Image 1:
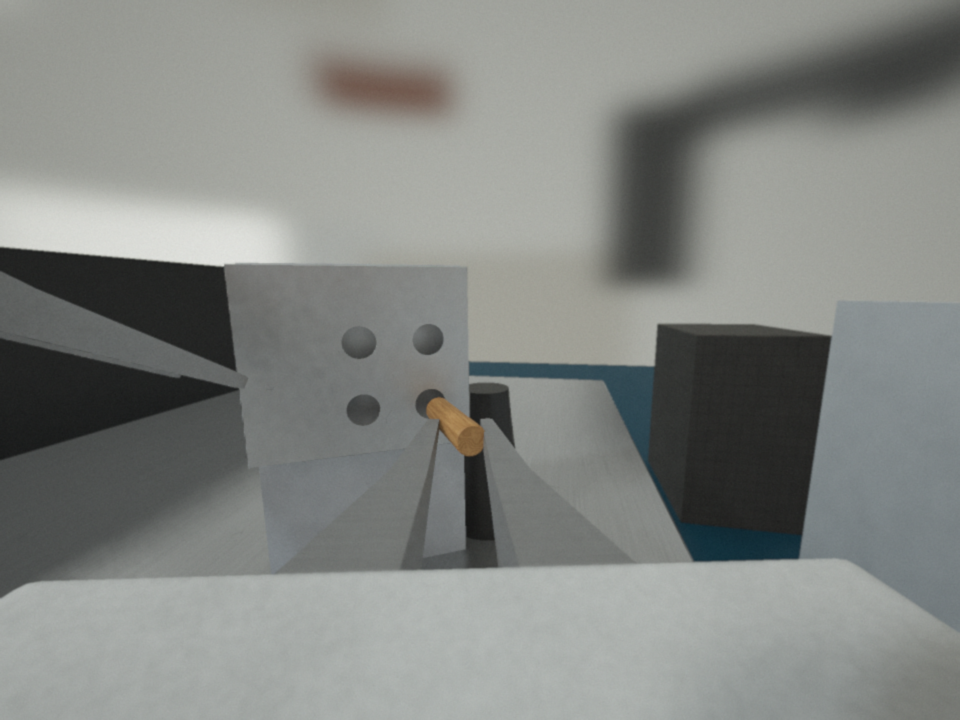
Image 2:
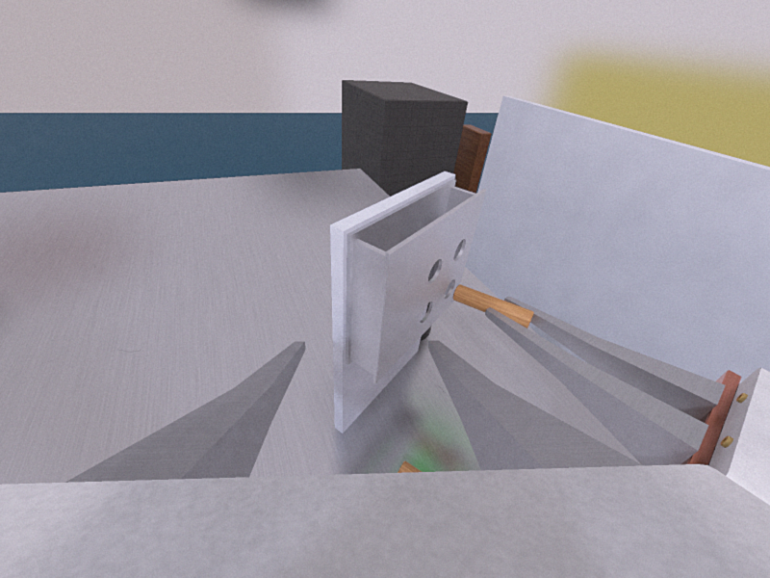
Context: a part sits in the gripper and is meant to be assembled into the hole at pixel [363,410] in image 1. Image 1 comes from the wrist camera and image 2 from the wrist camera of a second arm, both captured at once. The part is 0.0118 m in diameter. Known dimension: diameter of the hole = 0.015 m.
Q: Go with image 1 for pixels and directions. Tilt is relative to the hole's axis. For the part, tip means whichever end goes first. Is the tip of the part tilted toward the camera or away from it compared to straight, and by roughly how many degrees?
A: Away from the camera, 2°
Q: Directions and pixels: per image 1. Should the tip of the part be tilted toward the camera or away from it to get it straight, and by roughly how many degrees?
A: Toward the camera, 2°
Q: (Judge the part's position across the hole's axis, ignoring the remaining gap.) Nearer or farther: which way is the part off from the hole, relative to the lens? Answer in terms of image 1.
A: Farther
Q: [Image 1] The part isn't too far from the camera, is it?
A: Yes, it is.
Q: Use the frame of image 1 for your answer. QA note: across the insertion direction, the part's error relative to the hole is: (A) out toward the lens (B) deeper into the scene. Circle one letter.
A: B
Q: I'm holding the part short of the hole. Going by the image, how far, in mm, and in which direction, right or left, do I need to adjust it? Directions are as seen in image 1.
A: 32.3 mm, left
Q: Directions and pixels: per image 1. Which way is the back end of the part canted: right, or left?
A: It's canted right.
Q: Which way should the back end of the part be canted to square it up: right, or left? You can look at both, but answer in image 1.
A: It should be canted left.
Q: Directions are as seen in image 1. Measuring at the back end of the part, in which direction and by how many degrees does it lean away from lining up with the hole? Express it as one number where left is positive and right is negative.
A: -4°
